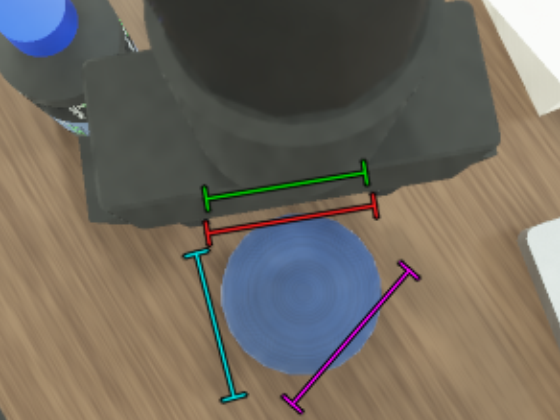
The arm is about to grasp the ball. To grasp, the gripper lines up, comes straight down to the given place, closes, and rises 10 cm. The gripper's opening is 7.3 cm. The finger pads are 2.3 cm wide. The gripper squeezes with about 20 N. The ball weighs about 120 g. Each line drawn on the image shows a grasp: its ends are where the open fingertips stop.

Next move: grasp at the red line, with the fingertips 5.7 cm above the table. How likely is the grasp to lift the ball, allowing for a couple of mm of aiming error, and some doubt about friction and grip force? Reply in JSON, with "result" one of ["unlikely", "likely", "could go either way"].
{"result": "unlikely"}
